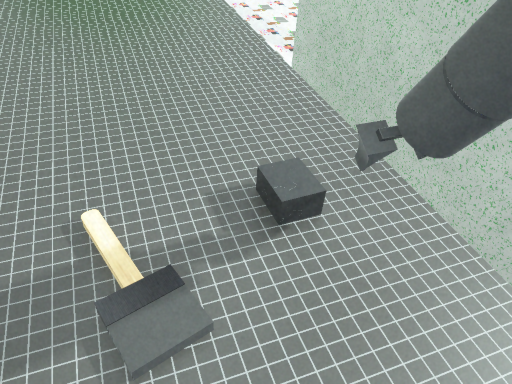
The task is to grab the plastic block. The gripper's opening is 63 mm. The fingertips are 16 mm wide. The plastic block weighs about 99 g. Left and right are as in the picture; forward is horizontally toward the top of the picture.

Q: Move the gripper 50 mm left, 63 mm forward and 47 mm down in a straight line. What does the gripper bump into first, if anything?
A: The plastic block
